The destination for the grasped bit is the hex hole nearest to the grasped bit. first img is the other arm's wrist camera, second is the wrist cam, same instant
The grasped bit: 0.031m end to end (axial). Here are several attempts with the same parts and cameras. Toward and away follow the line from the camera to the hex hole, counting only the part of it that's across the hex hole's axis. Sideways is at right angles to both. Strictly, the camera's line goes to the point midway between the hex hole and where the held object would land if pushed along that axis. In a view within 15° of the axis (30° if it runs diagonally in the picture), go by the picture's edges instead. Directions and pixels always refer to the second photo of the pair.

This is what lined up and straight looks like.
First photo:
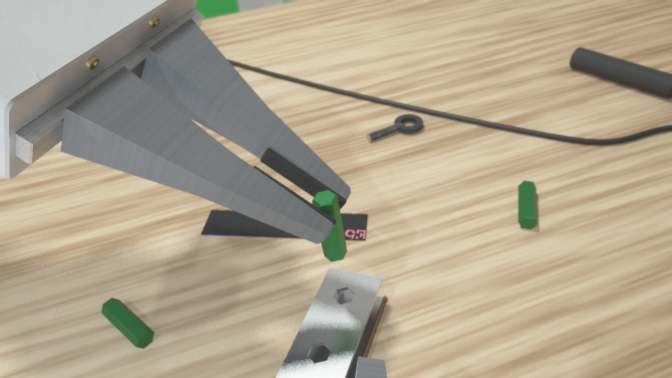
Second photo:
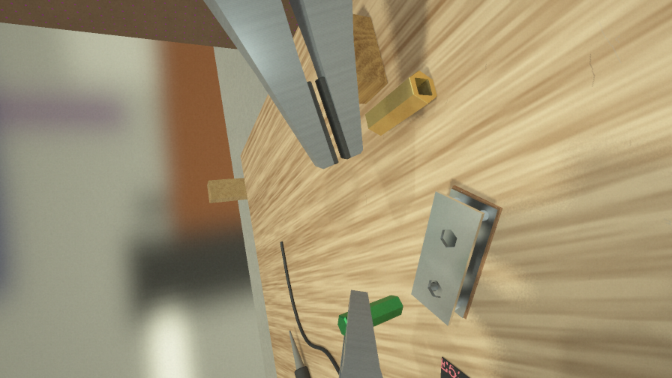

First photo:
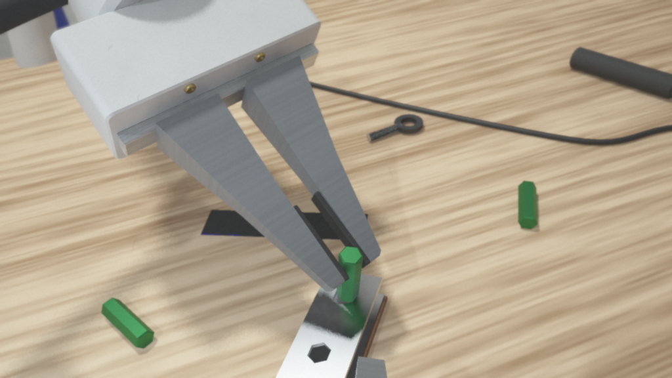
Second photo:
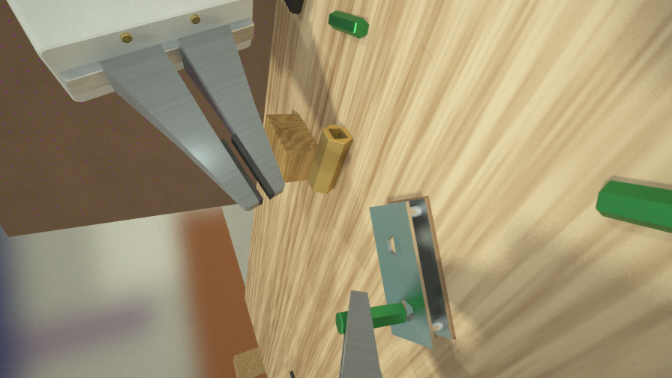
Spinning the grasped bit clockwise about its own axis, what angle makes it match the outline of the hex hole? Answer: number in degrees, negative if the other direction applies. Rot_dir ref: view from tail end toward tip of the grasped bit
-17
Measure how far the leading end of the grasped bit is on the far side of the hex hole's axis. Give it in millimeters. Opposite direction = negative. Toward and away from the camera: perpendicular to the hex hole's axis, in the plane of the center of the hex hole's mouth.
+1.7

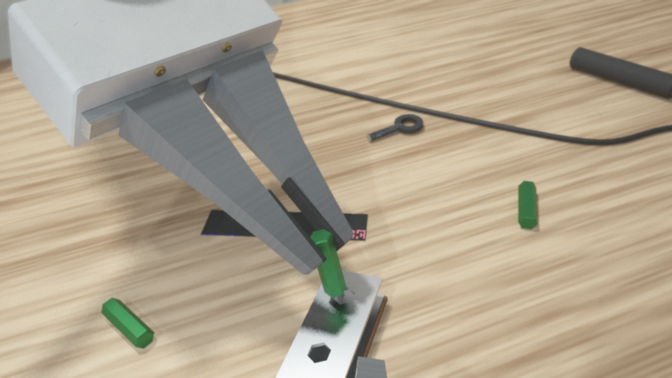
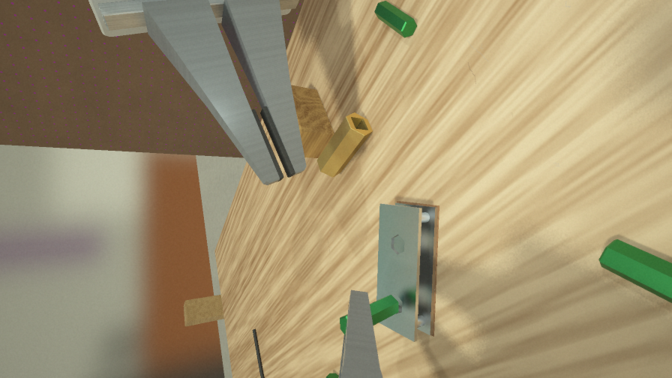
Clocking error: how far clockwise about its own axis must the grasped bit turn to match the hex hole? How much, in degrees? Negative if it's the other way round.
0
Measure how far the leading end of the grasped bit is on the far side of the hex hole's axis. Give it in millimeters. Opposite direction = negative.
-3.1
